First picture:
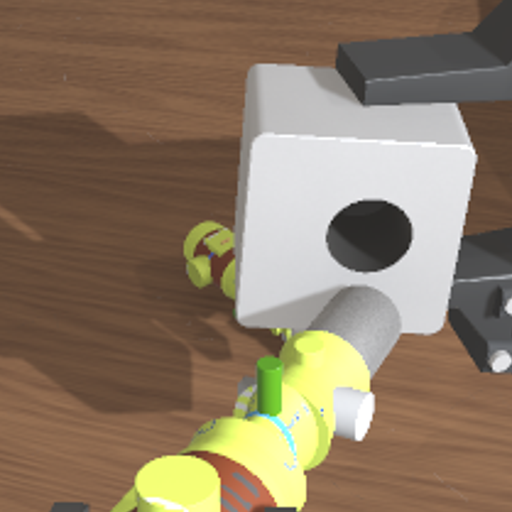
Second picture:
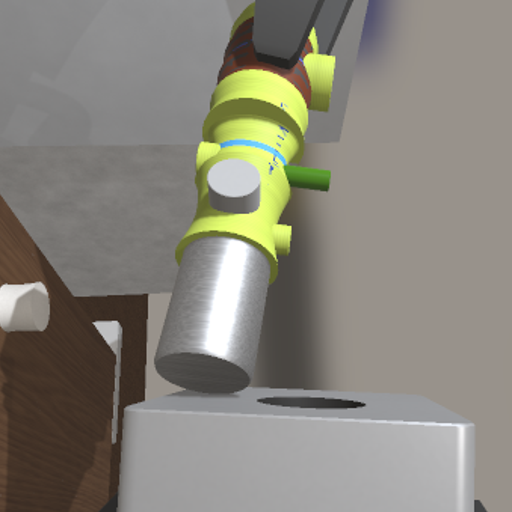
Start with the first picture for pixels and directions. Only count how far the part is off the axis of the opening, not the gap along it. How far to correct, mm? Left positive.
-3 mm
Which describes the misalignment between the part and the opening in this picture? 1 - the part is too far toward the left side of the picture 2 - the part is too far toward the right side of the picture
1
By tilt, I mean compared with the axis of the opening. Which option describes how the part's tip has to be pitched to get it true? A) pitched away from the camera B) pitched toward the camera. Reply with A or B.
B
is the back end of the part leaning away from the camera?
no
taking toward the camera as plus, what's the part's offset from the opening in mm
-15 mm
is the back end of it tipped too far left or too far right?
left
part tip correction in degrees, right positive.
-26
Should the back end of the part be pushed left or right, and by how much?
Right, 26°
